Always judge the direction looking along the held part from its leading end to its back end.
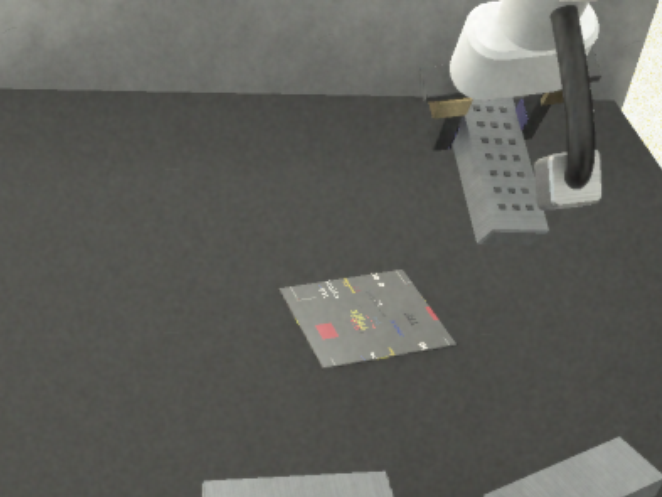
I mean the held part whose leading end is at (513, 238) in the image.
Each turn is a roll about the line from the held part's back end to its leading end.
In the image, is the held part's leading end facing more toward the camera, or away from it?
Toward
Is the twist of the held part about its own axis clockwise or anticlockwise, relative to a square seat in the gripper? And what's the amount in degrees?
Clockwise, 18°
